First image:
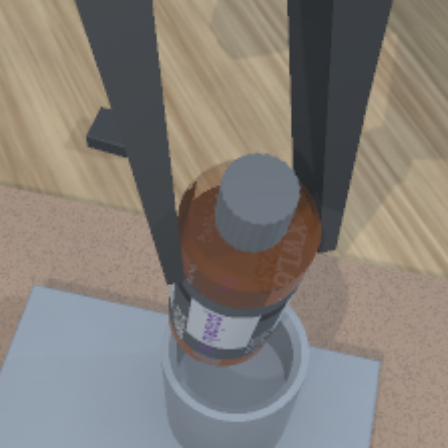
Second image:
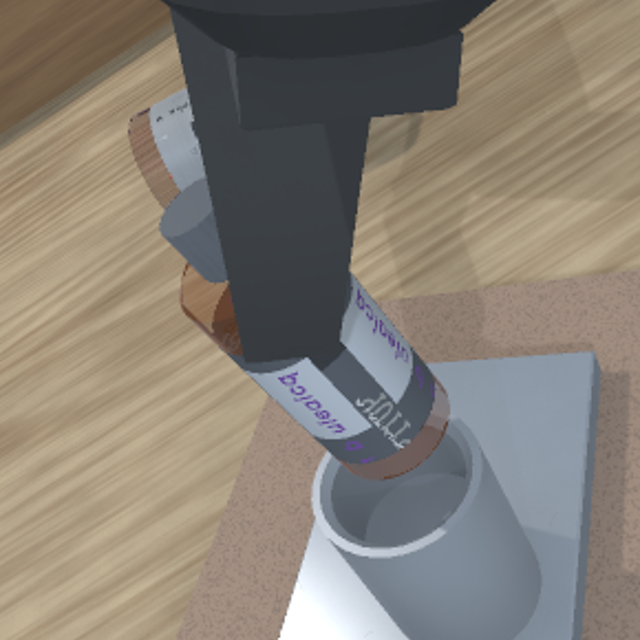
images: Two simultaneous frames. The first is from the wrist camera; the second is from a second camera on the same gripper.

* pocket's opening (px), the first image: (235, 349)
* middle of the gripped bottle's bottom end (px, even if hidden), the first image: (220, 316)
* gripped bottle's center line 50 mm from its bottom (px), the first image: (244, 238)
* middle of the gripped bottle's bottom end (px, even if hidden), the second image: (395, 428)
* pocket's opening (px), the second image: (393, 476)
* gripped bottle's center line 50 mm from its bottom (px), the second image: (263, 285)
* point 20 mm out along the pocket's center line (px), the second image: (358, 421)
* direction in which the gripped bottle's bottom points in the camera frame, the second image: [0.57, 0.58, 0.57]
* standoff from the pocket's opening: 10.5 mm
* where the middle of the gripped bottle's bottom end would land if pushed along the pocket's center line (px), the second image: (412, 456)
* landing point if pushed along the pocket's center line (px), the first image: (219, 333)
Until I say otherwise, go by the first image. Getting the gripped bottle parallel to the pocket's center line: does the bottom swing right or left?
right
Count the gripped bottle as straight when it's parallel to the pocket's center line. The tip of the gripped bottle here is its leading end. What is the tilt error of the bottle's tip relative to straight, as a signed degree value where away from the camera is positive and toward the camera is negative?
+7°
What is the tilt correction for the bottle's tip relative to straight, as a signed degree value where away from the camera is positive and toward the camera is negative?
-7°
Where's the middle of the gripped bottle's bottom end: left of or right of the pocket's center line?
left
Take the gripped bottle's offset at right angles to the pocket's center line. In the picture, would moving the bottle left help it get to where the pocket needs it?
No
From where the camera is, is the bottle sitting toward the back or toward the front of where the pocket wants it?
back
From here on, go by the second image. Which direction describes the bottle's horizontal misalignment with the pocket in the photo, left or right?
Right
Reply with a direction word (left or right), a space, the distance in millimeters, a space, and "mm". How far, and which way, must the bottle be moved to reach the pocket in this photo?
left 5.9 mm
